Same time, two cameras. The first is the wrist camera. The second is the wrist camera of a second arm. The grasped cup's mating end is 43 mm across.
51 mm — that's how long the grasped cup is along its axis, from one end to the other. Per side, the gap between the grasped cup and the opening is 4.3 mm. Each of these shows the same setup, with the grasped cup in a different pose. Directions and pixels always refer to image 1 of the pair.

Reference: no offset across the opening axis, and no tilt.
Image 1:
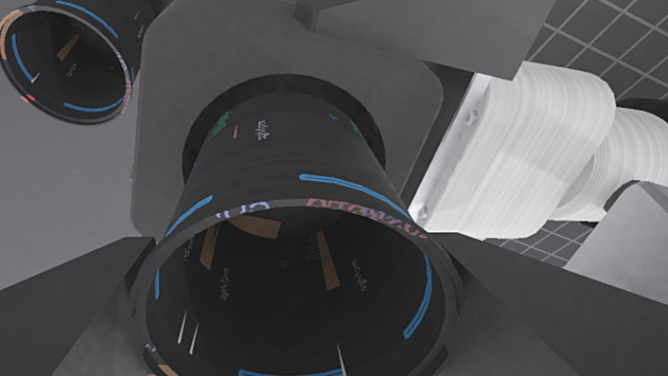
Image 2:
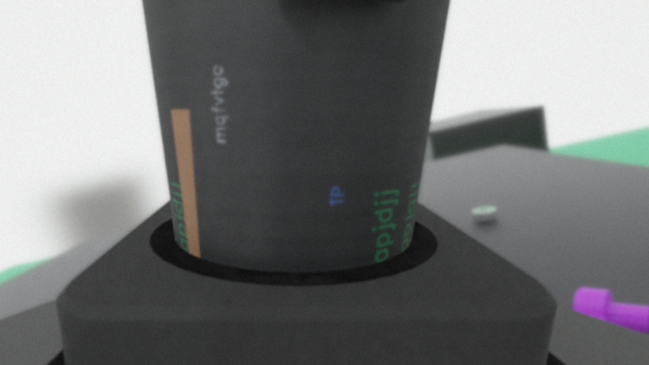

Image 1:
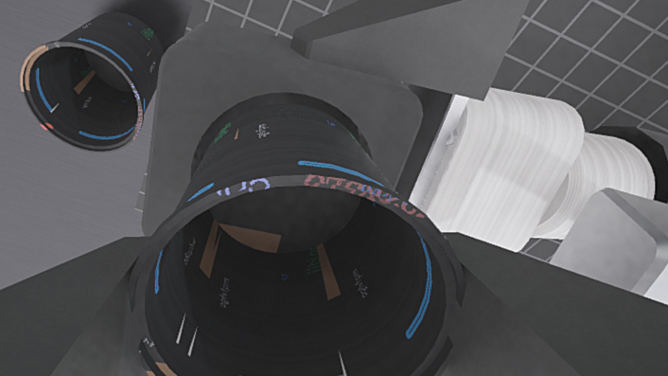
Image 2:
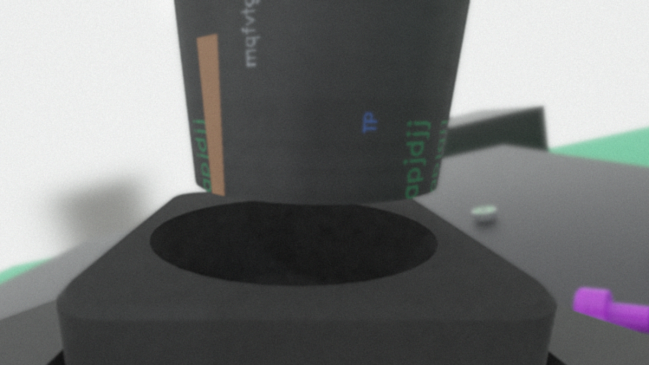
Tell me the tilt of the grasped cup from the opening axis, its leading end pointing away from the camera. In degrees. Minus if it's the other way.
0

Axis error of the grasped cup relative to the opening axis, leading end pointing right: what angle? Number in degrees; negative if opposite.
0

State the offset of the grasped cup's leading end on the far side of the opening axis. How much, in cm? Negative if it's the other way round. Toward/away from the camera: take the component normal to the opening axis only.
-0.40

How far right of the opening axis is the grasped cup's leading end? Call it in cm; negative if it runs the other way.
0.03

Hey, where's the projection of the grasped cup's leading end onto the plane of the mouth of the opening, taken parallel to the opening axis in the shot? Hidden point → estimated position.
(282, 170)
